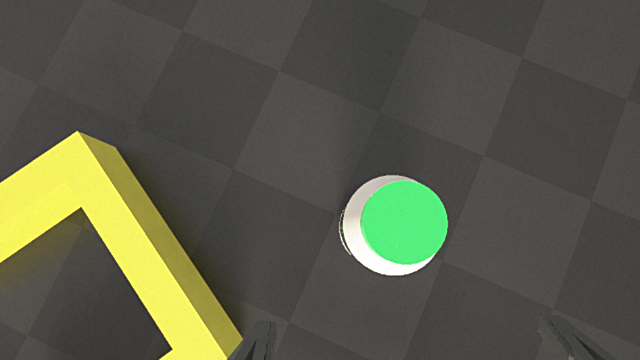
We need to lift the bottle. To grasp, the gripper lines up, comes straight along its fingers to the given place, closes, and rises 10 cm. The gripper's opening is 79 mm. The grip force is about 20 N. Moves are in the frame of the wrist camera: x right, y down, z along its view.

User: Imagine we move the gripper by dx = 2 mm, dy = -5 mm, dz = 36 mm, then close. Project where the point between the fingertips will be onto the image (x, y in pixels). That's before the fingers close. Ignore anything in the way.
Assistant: [392, 278]

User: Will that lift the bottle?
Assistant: No

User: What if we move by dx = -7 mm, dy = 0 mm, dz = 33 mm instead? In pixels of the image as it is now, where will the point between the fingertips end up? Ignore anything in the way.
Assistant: [371, 294]

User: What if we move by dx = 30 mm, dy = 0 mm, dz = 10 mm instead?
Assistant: [492, 314]
